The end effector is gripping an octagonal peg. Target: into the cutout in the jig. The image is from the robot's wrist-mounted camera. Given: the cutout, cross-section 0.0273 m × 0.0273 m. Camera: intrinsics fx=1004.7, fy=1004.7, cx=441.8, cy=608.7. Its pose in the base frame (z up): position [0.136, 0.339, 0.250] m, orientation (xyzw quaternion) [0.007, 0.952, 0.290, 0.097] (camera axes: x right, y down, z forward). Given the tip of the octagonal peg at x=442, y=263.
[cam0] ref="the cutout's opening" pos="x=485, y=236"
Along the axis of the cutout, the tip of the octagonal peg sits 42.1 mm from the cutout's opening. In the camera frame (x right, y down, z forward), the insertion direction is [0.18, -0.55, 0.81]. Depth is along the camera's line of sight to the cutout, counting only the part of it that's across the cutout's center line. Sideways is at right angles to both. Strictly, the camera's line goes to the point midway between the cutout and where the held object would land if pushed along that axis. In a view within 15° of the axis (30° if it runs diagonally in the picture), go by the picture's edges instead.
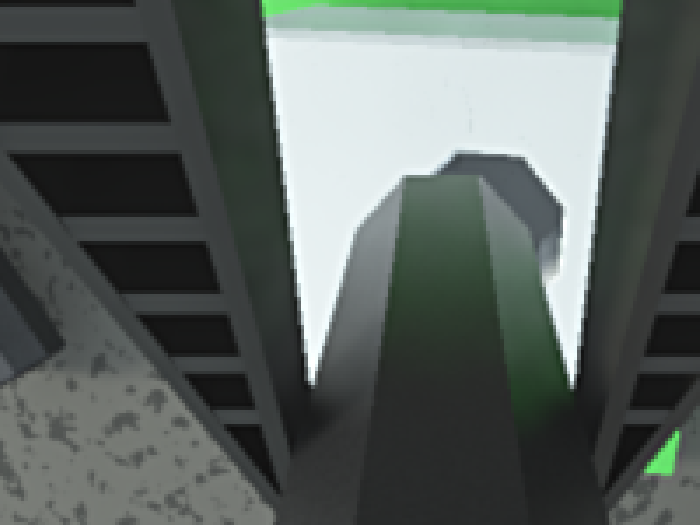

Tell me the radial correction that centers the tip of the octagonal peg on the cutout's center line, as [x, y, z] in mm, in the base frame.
[0.3, 6.6, 0.0]

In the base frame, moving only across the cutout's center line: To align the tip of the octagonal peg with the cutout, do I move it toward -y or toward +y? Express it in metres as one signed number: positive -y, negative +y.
-0.007

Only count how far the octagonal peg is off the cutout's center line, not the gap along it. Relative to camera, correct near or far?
Far

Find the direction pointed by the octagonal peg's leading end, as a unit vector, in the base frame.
[0.18, -0.02, -0.98]

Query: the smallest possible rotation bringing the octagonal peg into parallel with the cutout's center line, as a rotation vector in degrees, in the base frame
[1, 10, 0]

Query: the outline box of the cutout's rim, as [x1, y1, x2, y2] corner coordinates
[410, 152, 564, 314]

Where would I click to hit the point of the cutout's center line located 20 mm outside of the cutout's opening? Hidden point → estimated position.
x=467, y=267

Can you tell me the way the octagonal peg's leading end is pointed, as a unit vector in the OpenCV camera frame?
[0.00, -0.56, 0.83]

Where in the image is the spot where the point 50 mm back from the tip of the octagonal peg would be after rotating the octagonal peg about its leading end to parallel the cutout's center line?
x=352, y=399

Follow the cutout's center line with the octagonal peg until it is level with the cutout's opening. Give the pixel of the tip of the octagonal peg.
x=485, y=197
